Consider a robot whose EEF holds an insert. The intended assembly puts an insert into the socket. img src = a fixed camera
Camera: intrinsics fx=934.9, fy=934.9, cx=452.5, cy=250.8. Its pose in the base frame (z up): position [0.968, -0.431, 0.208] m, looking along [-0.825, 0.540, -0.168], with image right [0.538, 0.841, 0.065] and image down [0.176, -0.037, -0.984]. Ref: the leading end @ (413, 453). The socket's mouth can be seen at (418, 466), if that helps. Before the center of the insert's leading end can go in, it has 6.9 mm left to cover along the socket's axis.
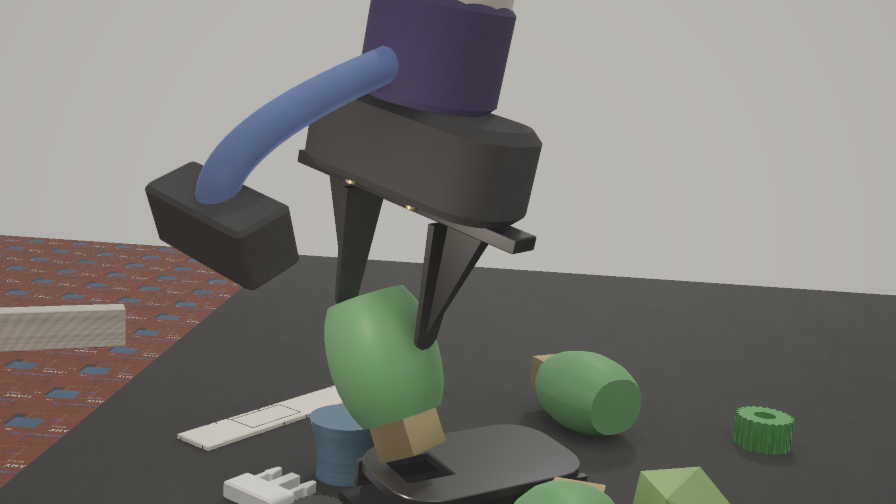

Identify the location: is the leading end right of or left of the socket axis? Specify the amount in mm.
left, 2.9 mm
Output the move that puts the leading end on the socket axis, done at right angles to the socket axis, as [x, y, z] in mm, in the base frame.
[0.1, 3.3, 0.0]
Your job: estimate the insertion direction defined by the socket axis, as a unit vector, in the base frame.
[-0.08, 0.00, -1.00]
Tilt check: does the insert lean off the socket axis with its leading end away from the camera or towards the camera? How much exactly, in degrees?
towards, 20 degrees
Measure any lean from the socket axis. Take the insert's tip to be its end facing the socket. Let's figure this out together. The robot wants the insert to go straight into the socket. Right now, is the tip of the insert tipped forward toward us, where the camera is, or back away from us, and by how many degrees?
Forward toward us, 20 degrees.
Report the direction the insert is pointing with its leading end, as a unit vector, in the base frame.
[0.41, 0.17, -0.90]
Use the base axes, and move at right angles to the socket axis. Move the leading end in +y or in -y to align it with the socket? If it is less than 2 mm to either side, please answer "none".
+y
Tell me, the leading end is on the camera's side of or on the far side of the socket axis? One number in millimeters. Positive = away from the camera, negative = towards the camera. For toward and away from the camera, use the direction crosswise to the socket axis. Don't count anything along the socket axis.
-1.7
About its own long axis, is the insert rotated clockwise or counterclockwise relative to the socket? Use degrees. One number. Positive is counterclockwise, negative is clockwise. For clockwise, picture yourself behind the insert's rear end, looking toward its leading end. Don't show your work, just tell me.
19
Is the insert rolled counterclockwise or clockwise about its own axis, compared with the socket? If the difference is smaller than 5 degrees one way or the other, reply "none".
counterclockwise
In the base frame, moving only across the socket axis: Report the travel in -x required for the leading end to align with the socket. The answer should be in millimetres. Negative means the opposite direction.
-0.1
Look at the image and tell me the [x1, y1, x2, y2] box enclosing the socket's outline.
[383, 451, 454, 482]
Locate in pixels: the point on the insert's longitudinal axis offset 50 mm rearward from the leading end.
(379, 342)
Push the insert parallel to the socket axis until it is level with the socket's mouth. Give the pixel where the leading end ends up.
(411, 467)
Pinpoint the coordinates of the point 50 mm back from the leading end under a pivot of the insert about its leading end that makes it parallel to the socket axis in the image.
(424, 343)
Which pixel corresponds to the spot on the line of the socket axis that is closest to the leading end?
(420, 452)
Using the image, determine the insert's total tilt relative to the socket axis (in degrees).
30 degrees
